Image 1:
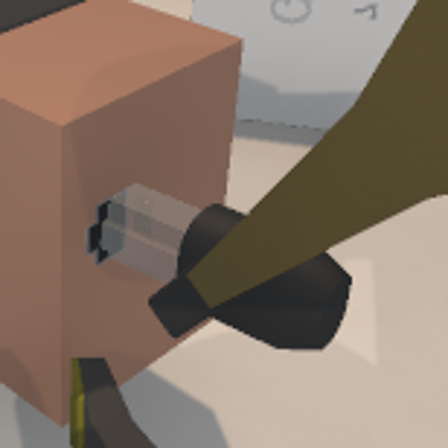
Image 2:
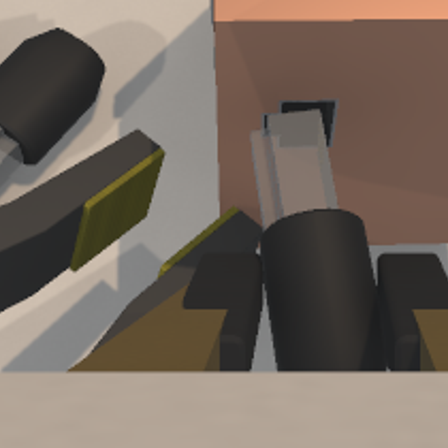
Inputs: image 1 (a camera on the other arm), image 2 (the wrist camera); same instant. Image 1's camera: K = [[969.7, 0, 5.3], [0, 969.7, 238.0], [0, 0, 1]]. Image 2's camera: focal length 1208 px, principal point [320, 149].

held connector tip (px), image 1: [120, 219]
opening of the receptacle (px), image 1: [111, 228]
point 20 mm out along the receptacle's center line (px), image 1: [203, 278]
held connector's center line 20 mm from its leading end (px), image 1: [225, 265]
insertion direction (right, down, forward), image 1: [-0.67, -0.40, 0.62]
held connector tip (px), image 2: [293, 133]
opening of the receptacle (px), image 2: [306, 124]
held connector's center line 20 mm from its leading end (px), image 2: [317, 275]
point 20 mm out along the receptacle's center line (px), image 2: [314, 261]
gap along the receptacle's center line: 3.9 mm
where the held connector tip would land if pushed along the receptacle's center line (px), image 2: [291, 107]
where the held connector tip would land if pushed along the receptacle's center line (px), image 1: [103, 210]

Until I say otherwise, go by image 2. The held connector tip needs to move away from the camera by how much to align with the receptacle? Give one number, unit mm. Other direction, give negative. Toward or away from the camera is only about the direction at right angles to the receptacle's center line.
+4.7

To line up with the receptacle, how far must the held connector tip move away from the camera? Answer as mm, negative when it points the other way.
+4.7

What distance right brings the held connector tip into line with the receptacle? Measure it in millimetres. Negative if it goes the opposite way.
+1.8

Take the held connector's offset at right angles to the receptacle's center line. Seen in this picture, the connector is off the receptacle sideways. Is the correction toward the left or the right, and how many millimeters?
Toward the right, 1.8 mm

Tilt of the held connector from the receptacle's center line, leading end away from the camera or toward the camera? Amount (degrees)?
1° toward

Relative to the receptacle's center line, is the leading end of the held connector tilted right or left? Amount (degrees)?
6° left

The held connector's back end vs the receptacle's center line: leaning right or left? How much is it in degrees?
6° right
